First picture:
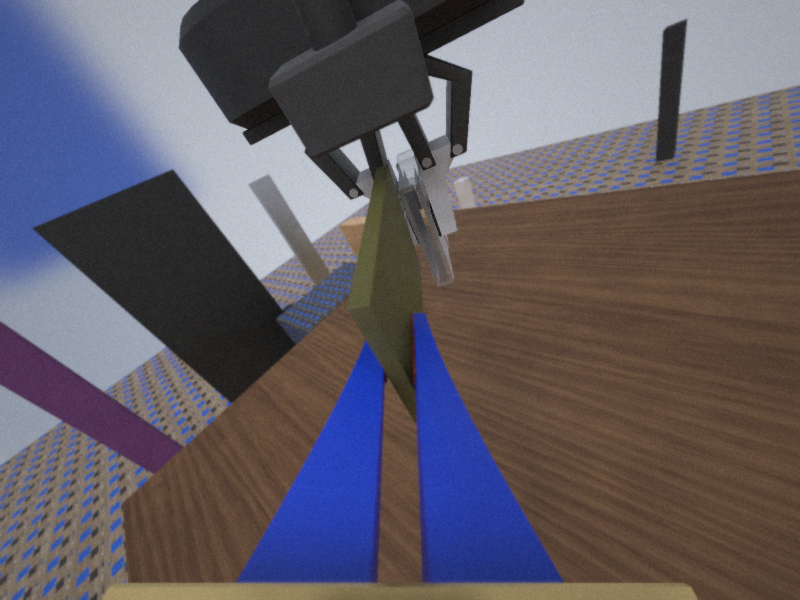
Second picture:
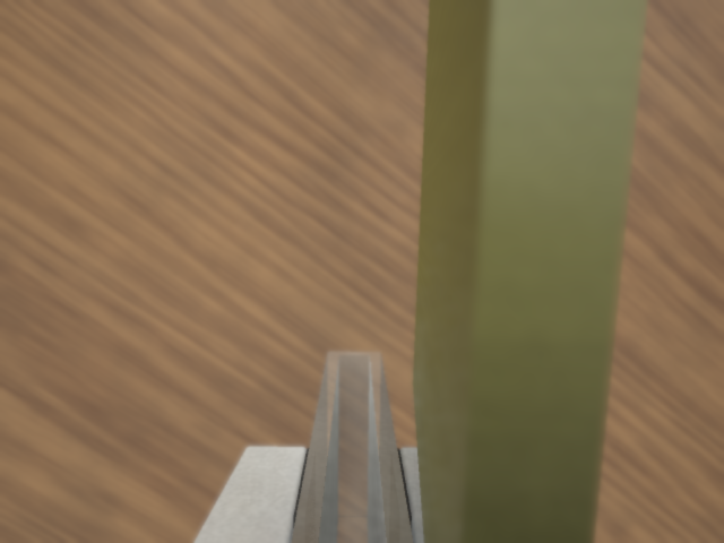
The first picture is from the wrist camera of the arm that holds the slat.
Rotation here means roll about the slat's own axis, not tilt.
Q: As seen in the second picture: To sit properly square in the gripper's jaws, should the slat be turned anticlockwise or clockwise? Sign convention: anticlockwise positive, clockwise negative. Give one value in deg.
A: -17
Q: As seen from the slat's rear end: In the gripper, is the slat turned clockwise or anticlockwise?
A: Anticlockwise
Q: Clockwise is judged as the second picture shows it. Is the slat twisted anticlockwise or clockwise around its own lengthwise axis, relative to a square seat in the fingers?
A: Anticlockwise
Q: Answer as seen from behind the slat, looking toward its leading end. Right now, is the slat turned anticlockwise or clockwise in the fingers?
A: Anticlockwise
